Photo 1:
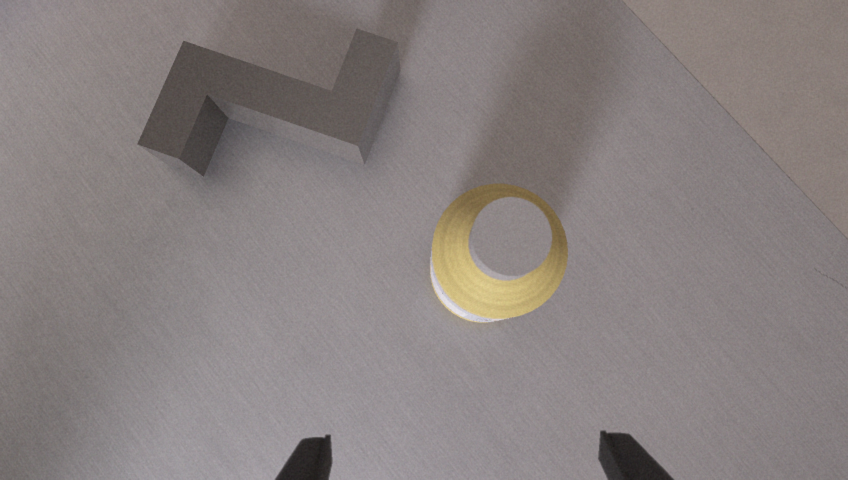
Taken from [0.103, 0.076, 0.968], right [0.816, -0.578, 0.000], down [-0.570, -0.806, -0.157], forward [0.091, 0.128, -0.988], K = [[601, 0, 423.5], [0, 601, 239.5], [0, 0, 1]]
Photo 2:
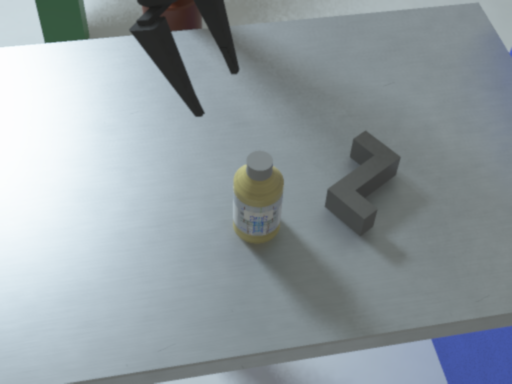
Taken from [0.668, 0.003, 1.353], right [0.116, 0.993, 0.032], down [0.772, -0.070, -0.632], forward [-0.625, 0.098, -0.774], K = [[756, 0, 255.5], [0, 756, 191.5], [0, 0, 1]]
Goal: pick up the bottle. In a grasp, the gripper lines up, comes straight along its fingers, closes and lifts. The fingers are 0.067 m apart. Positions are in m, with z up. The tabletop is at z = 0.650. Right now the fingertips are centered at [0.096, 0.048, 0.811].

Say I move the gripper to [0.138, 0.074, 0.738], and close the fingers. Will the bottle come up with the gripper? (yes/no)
no

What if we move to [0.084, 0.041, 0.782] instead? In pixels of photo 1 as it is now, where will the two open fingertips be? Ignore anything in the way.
[325, 474] and [552, 470]

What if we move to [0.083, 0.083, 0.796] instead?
[233, 360] and [471, 356]

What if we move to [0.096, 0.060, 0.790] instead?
[319, 399] and [552, 395]

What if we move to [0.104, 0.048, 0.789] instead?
[367, 415] and [599, 412]

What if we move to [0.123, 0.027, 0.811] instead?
[468, 455] and [736, 451]
